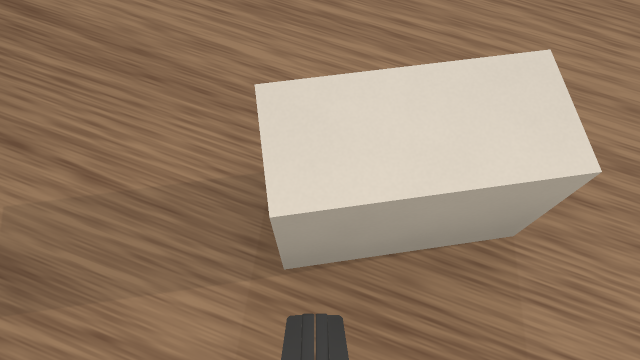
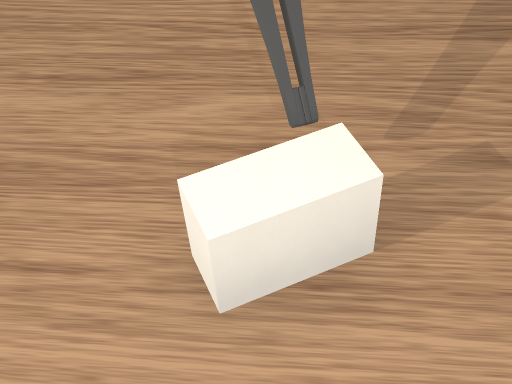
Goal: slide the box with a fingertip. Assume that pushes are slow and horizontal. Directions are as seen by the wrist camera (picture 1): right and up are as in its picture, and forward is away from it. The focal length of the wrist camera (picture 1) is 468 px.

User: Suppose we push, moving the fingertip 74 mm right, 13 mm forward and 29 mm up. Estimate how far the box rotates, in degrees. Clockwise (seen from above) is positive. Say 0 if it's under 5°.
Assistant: 0
